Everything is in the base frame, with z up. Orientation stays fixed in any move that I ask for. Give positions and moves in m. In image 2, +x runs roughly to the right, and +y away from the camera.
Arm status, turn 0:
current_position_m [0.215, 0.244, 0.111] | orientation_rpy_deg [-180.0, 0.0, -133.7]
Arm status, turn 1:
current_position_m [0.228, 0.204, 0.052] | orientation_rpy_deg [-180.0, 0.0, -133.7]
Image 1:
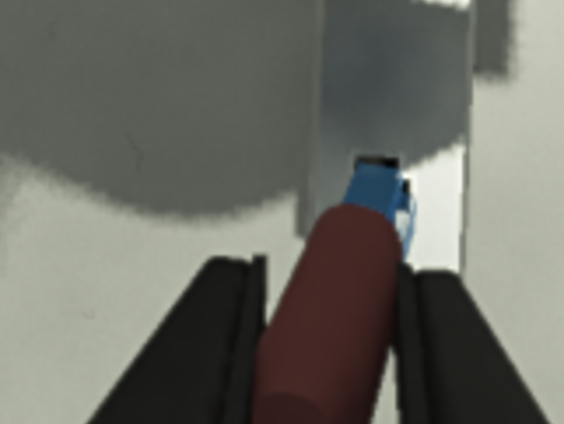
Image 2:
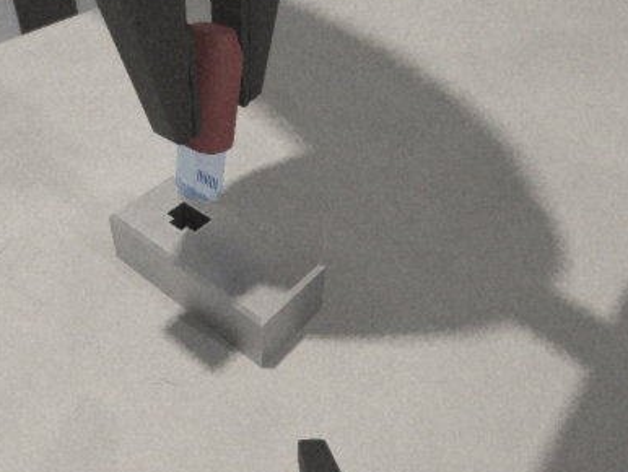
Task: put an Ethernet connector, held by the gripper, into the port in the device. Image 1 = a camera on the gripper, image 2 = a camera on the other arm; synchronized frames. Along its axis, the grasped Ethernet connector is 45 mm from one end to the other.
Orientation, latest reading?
[-180.0, 0.0, -133.7]
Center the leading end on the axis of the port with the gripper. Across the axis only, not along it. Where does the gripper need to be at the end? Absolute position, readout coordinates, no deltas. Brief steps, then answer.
Now at [0.228, 0.204, 0.052]
Move by [-0.004, 0.004, 0.000]
x: 0.228 - 0.004 = 0.224
y: 0.204 + 0.004 = 0.208
z: 0.052 + 0.000 = 0.052
Answer: [0.224, 0.208, 0.052]
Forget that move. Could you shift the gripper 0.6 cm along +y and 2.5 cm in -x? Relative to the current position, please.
[-0.025, 0.006, 0.000]
